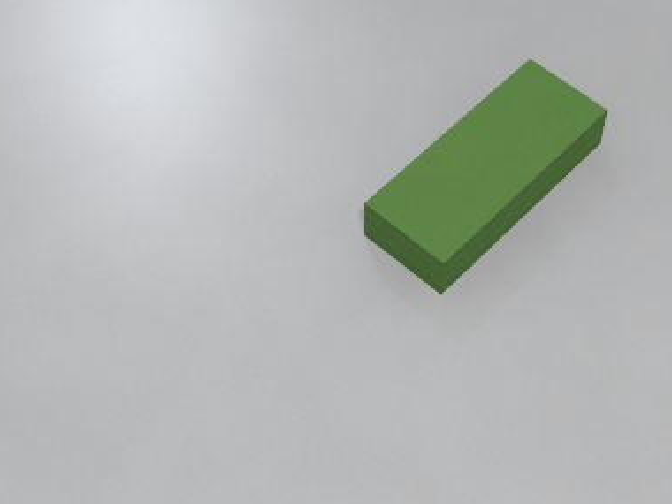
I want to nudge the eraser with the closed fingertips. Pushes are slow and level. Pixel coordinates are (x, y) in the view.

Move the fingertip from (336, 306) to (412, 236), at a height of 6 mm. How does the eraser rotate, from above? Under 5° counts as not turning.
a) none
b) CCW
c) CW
a
